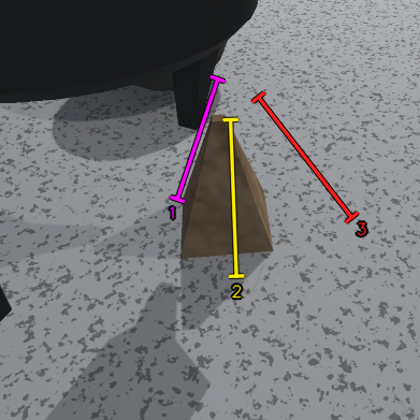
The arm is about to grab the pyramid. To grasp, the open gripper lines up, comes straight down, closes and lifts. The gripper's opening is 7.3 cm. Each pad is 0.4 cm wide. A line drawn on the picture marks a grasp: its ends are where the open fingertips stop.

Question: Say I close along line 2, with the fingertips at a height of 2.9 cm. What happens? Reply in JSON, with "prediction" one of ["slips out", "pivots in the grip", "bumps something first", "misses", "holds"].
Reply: {"prediction": "holds"}
